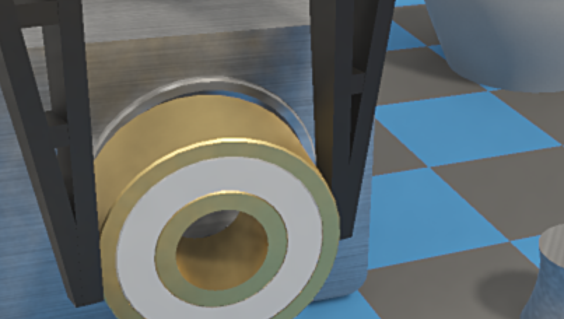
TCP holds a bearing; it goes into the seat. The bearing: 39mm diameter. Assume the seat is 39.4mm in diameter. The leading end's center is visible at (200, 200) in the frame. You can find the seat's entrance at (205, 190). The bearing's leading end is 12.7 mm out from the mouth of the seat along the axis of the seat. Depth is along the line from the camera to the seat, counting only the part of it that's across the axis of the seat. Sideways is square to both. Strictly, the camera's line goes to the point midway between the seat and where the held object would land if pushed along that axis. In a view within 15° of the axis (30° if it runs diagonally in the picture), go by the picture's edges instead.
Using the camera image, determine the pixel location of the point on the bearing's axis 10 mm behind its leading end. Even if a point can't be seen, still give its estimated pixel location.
(213, 229)
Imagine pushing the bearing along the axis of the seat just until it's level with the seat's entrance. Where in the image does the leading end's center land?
(183, 168)
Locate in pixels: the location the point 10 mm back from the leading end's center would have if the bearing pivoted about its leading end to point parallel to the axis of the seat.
(215, 227)
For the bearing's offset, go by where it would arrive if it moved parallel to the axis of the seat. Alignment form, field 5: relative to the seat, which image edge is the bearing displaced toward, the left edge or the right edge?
Left edge
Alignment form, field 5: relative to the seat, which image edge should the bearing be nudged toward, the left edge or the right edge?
Right edge
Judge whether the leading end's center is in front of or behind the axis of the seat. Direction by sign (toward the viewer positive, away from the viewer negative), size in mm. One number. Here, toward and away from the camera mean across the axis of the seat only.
6.1
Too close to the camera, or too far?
Too close.
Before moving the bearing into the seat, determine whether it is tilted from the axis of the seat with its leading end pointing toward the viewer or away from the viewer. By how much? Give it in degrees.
0 deg
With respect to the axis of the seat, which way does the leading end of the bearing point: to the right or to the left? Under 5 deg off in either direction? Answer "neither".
neither
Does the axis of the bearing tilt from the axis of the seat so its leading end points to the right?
Yes
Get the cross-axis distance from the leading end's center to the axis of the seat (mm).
6.3
